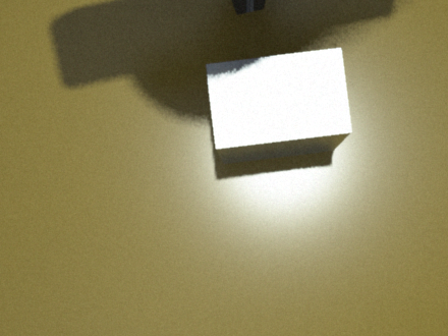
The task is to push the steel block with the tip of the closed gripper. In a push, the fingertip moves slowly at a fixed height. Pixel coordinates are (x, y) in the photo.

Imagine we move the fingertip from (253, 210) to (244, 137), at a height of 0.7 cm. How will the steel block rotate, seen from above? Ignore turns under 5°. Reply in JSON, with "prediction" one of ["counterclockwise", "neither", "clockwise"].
{"prediction": "clockwise"}
